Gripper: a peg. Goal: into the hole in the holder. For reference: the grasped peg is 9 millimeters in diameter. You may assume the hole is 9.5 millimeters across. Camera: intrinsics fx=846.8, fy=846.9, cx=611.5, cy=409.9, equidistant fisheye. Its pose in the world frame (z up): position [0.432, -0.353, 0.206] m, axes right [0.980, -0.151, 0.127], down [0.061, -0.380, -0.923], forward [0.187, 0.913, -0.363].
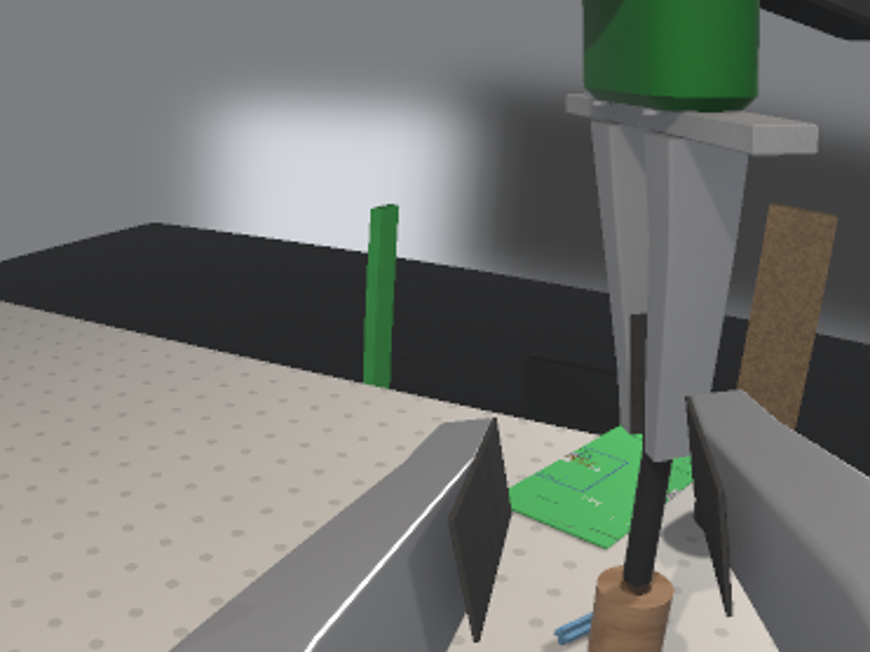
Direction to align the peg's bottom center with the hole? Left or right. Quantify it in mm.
0 mm
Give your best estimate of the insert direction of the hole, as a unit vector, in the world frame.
[0.00, 0.00, -1.00]
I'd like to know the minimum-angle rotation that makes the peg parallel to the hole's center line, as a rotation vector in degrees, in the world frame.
[0, 0, 0]
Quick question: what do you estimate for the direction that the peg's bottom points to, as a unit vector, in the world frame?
[0.00, 0.00, -1.00]
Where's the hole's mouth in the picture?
[635, 586]
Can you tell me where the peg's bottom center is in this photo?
[636, 580]
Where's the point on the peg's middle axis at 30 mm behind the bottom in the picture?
[651, 492]
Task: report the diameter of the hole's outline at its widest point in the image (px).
31 px
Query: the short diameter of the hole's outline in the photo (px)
17 px
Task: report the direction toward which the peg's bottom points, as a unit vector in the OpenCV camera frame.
[-0.13, 0.92, 0.36]
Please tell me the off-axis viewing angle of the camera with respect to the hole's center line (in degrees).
57°
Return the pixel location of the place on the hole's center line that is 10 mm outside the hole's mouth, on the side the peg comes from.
[640, 558]
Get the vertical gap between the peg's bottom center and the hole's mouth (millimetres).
2 mm
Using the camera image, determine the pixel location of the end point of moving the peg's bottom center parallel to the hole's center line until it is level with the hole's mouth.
[635, 585]
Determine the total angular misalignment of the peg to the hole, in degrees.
0°
